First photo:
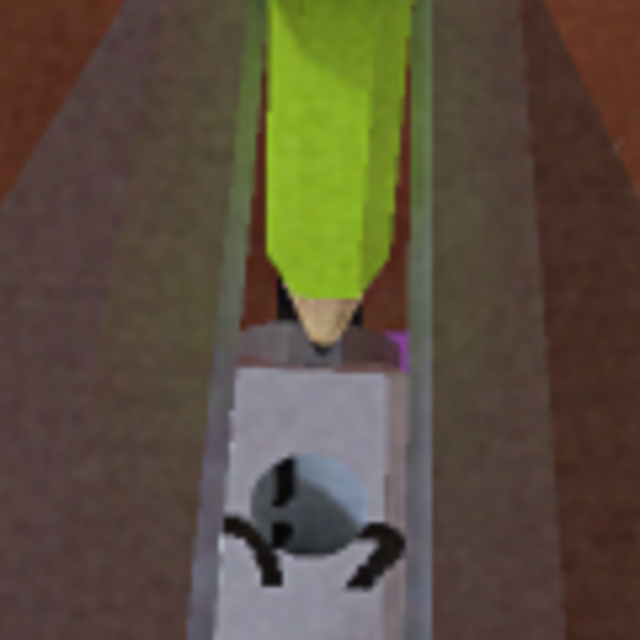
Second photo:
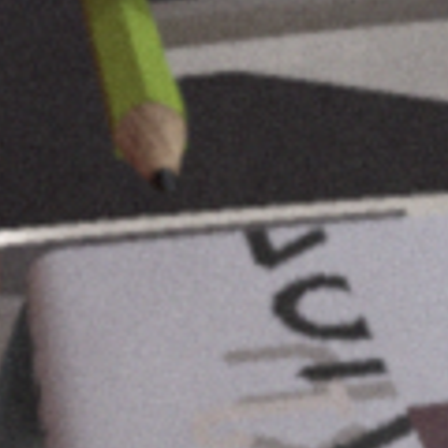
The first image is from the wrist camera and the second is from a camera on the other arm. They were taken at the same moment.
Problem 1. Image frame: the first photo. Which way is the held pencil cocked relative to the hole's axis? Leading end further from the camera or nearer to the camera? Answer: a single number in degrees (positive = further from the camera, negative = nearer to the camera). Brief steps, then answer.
If it were straight, the held pencil would be seen about 32° from end-on
It's seen about 32° from end-on
Its rear end leans 32 - 32 = 0°
=> 0

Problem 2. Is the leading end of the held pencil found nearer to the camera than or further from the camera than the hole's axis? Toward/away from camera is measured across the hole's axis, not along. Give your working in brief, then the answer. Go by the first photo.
The first photo: leading end at (323, 353), hole at (309, 505)
The second photo: leading end at (167, 194), hole at (220, 315)
Let g be the gap along the axis, d the offset away from the first photo's camera, and s the offset to the right in the first photo
s ≈ 0.4 mm
In the first photo it looks 10.1 mm out along the axis: 0.47 g + 0.88 d = 10.1
In the second photo it looks -1.3 mm across the axis (right is positive): -0.97 d - 0.24 s = -1.3
Solving: g = 19.2 mm, d = 1.2 mm
=> Further

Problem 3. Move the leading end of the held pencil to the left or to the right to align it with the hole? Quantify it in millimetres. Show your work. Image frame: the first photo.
Leading end at (323, 353), hole at (309, 505)
Gap along the axis ≈ 19.4 mm
Pushed straight in, it lands at (316, 491)
Its miss has a component of 6.0 px to the right
Scale that way ≈ 13.66 px/mm
Offset = 6.0 / 13.66 = 0.4 mm
=> Left, 0.4 mm
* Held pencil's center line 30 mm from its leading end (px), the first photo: (337, 57)
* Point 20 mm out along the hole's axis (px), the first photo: (315, 363)
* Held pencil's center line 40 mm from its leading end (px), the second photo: (116, 17)
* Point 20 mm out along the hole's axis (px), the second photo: (180, 184)
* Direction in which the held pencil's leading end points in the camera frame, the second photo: [0.23, 0.61, -0.76]
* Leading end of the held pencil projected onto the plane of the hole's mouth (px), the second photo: (204, 321)

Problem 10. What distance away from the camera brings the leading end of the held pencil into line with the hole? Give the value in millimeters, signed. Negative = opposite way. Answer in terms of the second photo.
-0.2
